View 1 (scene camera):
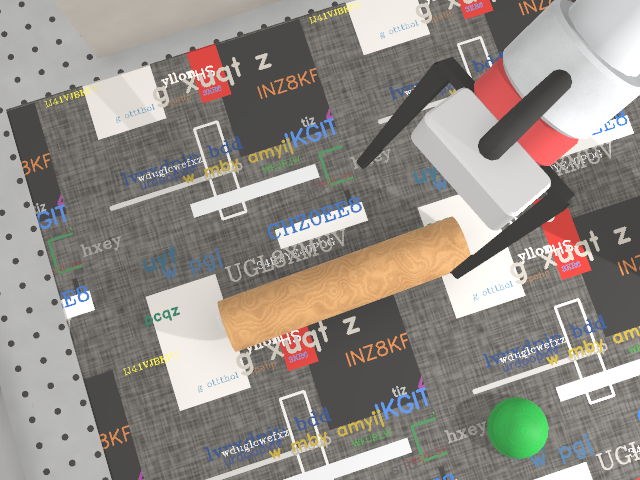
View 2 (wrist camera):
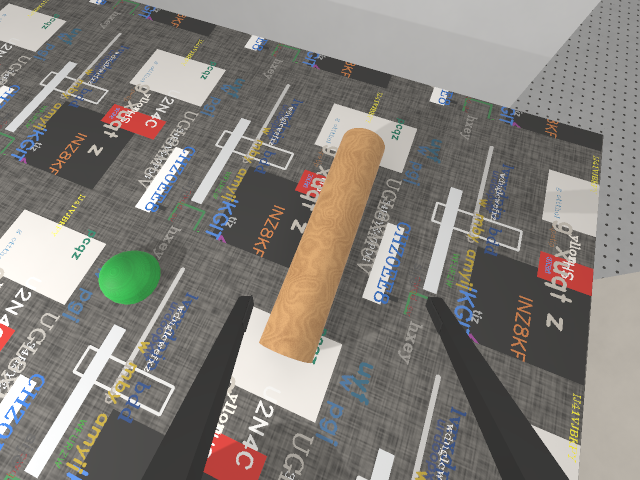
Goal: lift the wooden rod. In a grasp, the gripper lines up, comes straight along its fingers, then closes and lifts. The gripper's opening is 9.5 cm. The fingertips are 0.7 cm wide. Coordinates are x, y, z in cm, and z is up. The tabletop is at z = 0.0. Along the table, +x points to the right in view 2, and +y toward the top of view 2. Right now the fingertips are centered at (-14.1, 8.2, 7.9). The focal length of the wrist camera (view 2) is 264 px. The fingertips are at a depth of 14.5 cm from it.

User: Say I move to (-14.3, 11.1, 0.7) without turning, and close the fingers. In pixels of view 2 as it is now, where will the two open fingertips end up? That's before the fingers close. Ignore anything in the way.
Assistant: (274, 273) and (387, 274)

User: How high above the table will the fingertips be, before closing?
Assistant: 0.7 cm

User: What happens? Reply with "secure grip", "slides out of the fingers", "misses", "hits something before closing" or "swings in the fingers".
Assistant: secure grip

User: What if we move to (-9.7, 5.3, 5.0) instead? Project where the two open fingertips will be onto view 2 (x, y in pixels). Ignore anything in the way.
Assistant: (332, 353) and (486, 354)

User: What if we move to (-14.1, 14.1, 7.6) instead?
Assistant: (261, 205) and (412, 206)

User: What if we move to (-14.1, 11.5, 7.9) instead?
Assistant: (257, 244) and (419, 245)

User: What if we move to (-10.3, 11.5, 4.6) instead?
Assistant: (322, 258) and (457, 259)

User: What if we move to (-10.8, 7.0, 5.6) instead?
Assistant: (314, 323) and (468, 324)

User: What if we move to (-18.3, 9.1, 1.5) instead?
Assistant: (221, 297) and (341, 298)

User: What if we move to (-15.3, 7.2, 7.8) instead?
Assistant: (230, 319) and (406, 320)

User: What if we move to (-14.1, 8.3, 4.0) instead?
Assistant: (267, 304) and (404, 305)
